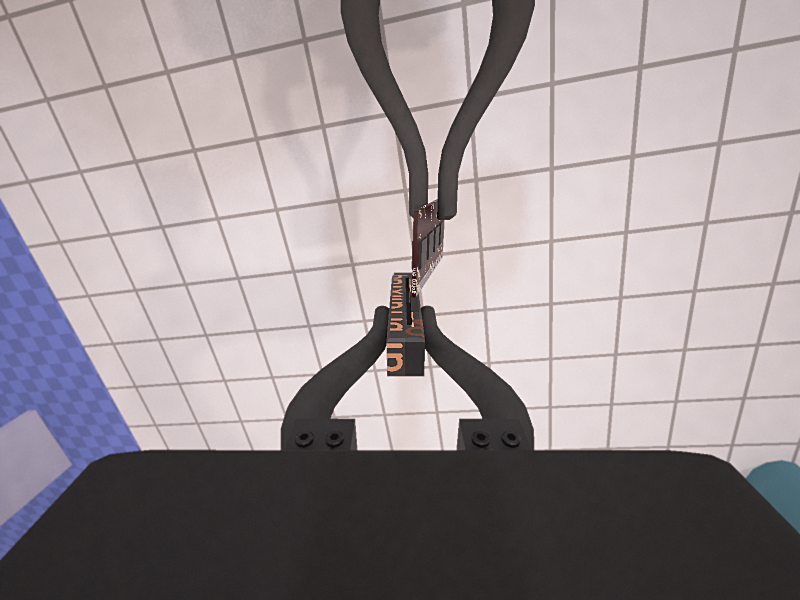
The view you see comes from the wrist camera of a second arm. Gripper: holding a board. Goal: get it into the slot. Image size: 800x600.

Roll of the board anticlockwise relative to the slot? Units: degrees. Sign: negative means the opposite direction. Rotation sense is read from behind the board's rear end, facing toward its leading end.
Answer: -15.2

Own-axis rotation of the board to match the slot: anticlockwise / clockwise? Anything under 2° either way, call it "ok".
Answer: Anticlockwise

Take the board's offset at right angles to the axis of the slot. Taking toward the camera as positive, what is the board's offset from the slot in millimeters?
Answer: 8.5 mm

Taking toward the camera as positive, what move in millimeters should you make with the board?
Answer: -8.5 mm

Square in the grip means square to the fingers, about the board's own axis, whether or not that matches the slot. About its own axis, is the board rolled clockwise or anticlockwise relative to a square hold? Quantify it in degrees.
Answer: 15.2° clockwise

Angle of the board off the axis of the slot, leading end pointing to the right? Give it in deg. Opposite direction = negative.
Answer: -0.7

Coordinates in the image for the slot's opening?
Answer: (408, 297)

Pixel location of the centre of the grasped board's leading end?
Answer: (429, 274)

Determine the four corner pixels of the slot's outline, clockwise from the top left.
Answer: (405, 277), (409, 277), (412, 324), (406, 324)

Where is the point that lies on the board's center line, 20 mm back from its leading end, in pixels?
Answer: (431, 228)

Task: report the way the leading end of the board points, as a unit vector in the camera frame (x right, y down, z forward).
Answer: [-0.01, 0.93, 0.36]

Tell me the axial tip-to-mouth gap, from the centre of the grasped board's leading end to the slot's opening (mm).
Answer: 14.5

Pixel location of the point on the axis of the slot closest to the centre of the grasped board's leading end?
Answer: (408, 268)

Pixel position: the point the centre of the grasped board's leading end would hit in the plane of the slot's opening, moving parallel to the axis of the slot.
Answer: (428, 304)
